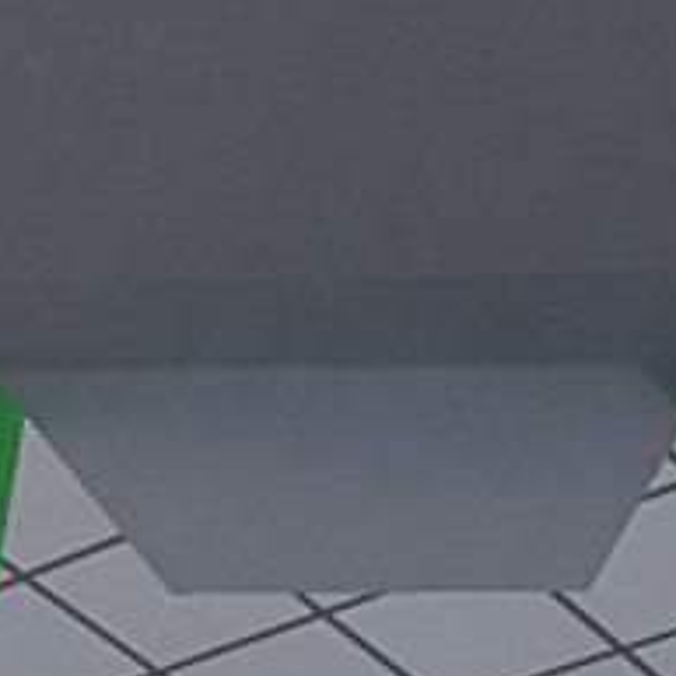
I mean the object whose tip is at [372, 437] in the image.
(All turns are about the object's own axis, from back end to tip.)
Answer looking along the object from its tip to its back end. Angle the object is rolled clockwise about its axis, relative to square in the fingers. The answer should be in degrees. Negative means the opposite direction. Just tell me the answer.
2
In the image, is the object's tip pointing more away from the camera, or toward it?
Away
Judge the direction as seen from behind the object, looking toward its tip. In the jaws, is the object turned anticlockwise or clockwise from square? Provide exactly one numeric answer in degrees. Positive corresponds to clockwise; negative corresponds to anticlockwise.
-2
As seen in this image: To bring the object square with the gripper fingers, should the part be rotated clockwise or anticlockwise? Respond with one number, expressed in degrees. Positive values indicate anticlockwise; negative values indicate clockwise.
-2
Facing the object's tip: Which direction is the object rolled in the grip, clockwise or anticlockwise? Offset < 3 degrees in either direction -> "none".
none
